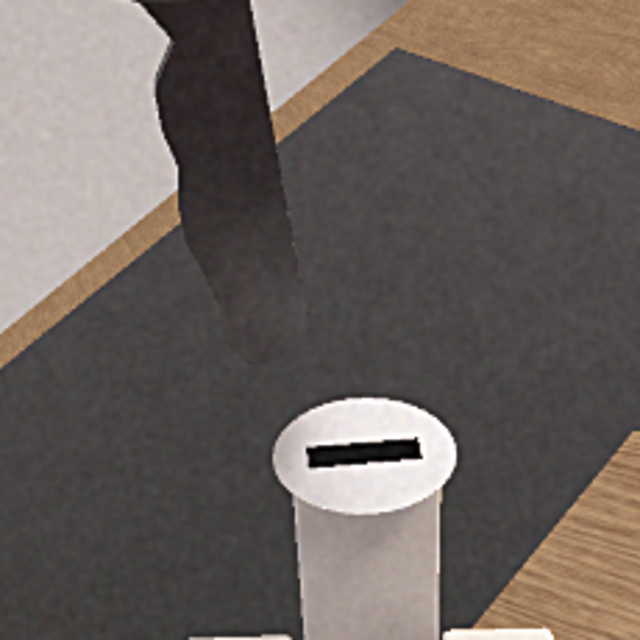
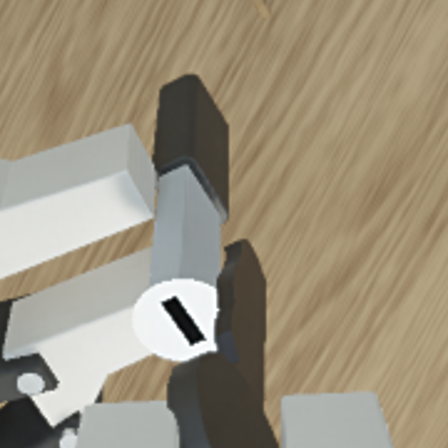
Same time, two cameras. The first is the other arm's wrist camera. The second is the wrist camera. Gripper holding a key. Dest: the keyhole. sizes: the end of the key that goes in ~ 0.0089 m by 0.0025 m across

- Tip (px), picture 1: (263, 354)
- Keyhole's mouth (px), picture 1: (363, 453)
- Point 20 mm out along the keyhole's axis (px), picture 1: (357, 236)
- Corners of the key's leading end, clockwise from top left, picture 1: (248, 349), (277, 344), (279, 360), (249, 365)
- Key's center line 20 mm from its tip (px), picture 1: (220, 148)
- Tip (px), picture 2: (244, 250)
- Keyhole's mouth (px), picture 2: (183, 320)
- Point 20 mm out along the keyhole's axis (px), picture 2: (178, 415)
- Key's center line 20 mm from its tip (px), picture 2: (239, 330)
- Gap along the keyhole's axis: 0.10 cm
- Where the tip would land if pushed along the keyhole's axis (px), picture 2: (244, 245)
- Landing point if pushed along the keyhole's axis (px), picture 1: (264, 363)

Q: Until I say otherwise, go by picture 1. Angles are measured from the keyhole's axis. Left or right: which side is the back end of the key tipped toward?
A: Left

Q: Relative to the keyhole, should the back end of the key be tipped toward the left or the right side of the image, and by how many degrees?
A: Toward the right side, 6 degrees

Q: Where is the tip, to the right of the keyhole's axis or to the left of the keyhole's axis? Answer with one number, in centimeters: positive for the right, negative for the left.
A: -0.80

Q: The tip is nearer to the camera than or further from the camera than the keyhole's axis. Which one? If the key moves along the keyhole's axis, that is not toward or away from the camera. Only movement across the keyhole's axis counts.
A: Further

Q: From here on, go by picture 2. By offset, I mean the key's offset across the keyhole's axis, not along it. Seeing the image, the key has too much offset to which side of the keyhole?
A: The right

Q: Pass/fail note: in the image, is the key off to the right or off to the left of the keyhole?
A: Off to the right

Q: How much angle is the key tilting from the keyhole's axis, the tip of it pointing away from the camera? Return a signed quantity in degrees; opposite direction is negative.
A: +5
